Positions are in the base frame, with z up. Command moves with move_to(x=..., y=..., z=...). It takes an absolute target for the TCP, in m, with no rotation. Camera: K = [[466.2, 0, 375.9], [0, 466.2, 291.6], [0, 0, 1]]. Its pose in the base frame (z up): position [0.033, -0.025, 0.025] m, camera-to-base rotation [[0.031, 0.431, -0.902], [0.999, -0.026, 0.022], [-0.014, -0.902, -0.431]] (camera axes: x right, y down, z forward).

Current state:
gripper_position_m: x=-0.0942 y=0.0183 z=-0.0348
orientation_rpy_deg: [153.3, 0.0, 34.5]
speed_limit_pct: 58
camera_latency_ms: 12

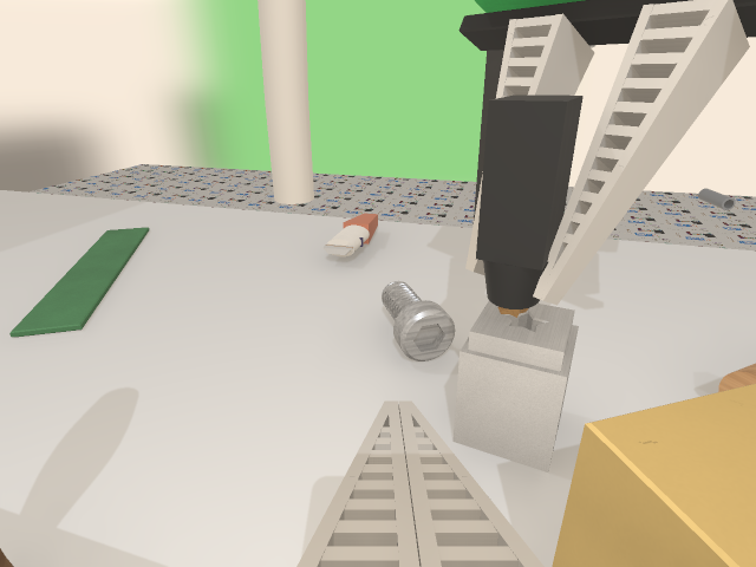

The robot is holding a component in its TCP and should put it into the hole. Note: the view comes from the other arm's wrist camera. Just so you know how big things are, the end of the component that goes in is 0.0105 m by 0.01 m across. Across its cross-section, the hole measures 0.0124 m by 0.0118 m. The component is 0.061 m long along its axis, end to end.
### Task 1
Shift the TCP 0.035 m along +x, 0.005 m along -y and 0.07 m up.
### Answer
move_to(x=-0.0592, y=0.0133, z=0.0352)
